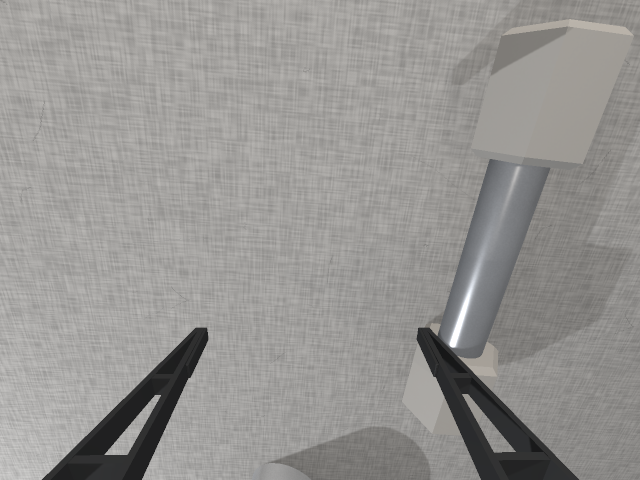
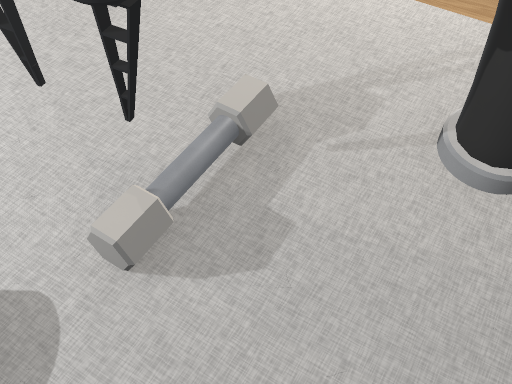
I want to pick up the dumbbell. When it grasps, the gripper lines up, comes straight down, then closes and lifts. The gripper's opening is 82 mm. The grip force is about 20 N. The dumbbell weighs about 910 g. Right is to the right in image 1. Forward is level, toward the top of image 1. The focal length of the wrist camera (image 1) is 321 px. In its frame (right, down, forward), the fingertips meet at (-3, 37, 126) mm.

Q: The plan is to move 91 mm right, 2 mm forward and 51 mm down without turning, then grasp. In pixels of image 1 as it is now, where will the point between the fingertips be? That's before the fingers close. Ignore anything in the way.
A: (481, 269)

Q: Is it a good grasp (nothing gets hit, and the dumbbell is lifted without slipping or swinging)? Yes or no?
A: Yes

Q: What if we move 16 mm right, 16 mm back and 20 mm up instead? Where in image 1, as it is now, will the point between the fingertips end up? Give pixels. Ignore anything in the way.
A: (357, 407)

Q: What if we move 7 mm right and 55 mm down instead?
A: (325, 269)

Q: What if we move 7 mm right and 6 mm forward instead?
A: (332, 320)
